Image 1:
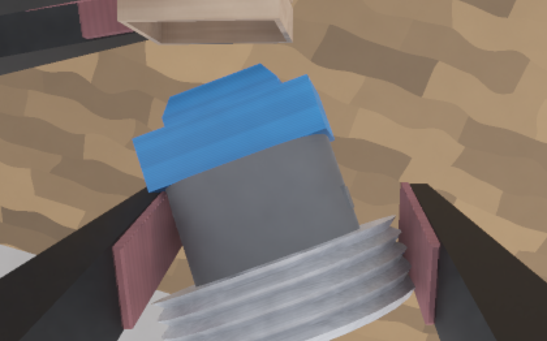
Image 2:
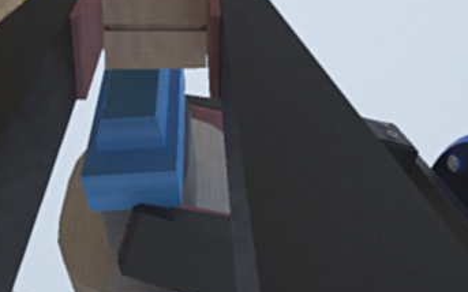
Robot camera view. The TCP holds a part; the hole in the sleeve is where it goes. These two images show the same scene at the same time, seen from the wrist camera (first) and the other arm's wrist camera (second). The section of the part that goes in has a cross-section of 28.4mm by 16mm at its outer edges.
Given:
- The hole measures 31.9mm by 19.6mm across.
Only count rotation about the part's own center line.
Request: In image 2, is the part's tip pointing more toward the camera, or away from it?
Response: toward
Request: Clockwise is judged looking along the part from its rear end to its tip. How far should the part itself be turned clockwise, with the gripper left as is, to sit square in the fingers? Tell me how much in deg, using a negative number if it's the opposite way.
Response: 7
